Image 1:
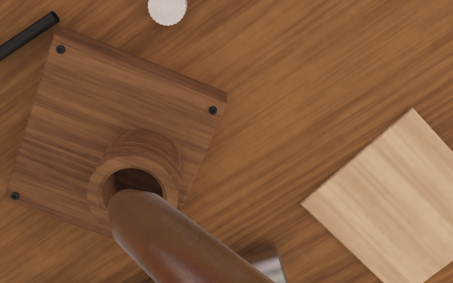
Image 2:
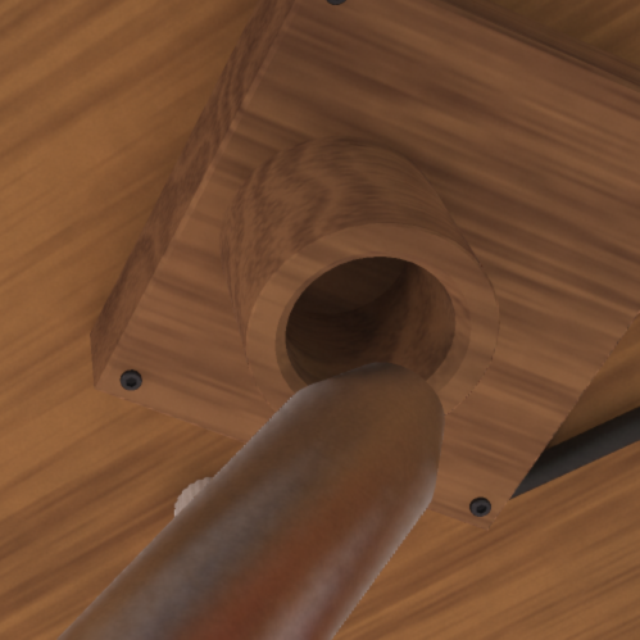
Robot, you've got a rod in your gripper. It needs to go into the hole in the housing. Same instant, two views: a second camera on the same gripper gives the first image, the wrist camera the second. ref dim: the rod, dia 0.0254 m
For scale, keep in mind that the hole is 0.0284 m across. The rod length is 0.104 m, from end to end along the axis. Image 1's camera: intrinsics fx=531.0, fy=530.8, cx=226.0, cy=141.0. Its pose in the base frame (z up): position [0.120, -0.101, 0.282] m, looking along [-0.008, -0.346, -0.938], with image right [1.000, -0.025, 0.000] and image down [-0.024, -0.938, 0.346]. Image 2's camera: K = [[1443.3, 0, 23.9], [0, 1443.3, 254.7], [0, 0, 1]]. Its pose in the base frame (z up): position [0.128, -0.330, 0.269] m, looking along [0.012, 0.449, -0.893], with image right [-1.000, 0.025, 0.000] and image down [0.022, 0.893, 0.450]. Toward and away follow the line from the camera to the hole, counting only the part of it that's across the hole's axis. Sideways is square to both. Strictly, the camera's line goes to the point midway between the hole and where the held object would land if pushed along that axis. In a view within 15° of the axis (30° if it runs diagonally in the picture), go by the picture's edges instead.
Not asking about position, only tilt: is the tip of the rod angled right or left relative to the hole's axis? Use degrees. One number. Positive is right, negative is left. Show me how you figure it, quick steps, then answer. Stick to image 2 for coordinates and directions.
Tip at (392, 410)
50 mm back along its center line: (246, 584)
If it were straight, that would be at (482, 627)
The difference has a component of 203.1 px left
At about 7.82 px/mm, that's 203.1 / 7.82 = 26.0 mm
Its tail end leans asin(26.0 / 50) = 31° that way, so its tip points right
Answer: 31

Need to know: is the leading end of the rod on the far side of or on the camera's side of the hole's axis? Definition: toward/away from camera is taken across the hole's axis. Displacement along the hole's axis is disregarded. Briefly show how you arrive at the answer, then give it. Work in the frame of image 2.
Image 2: tip at (392, 410), hole at (372, 338)
Image 1: tip at (125, 207), hole at (132, 197)
Let g be the gap along the axis, d the offset away from image 2's camera, and s the offset to the right in image 2
s ≈ -1.6 mm
In image 2 it looks 11.6 mm out along the axis: 0.54 g + 0.84 d + 0.01 s = 11.6
In image 1 it looks 4.7 mm out along the axis: 0.47 g - 0.6 d + 0.65 s = 4.7
Solving: g = 16.4 mm, d = 3.3 mm
Answer: far side

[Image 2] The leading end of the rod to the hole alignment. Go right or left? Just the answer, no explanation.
right

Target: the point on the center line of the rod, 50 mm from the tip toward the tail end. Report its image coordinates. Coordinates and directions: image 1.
(184, 259)

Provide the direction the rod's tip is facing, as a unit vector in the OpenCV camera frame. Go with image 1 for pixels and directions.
[-0.57, -0.27, 0.77]

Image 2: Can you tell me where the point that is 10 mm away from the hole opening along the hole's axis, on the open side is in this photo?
(386, 369)

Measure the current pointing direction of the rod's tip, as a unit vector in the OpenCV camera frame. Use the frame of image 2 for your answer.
[0.57, -0.38, 0.73]

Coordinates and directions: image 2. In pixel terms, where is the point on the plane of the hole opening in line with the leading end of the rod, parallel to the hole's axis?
(370, 357)

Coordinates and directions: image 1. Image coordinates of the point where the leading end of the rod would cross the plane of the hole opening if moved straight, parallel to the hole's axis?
(131, 190)

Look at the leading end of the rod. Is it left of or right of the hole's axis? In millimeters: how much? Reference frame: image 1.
left, 1.3 mm

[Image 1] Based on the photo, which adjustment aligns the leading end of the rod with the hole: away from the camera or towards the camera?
away

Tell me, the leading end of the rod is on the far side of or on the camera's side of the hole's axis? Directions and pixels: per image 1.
camera's side
